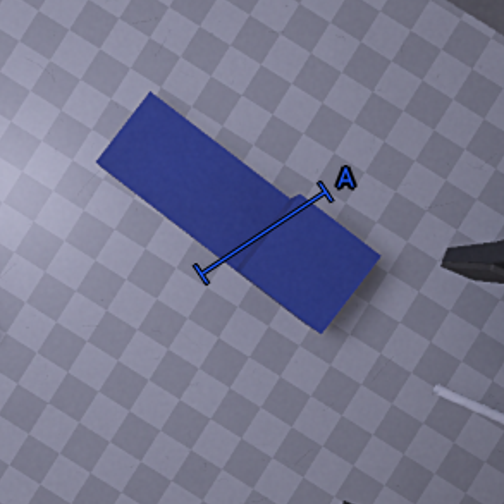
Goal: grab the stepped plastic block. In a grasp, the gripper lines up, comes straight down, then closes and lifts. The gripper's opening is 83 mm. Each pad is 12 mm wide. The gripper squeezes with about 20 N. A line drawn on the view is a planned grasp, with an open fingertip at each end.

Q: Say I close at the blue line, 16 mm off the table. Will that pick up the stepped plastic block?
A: No
